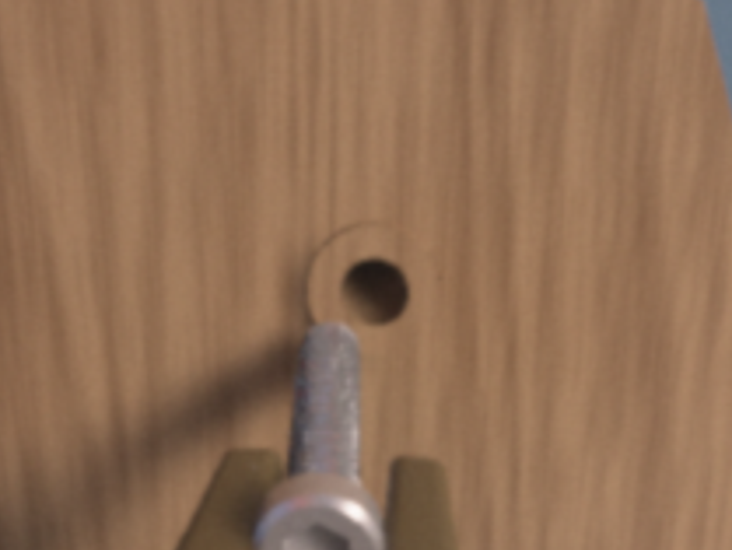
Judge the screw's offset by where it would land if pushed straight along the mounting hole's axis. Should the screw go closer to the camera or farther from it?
Closer
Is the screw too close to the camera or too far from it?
Too far
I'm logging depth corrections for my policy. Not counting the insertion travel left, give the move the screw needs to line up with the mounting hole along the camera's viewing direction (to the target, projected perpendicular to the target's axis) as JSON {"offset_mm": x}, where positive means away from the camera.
{"offset_mm": -4.7}
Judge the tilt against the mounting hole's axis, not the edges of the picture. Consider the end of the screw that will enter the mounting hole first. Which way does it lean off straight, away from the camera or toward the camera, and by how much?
Toward the camera, 3°
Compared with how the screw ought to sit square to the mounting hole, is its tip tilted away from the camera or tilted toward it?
Toward it
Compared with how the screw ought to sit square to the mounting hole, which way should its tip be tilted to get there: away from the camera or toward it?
Away from the camera
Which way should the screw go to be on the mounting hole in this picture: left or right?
right
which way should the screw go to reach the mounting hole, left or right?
right
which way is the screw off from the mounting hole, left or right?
left
